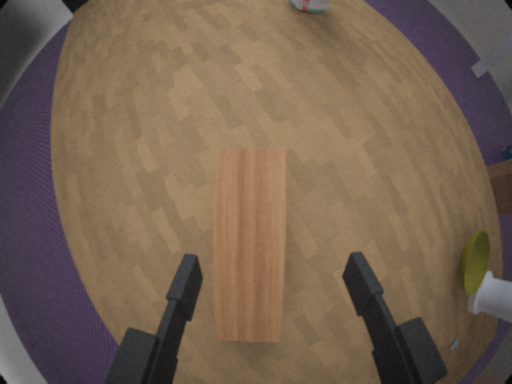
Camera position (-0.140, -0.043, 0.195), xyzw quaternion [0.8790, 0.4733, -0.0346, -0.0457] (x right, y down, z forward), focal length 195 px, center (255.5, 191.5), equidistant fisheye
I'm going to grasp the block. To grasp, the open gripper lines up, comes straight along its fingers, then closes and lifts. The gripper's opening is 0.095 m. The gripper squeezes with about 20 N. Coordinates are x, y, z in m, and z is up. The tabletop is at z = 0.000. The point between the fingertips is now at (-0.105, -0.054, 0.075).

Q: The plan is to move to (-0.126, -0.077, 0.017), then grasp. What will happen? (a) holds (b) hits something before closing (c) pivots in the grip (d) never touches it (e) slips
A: a
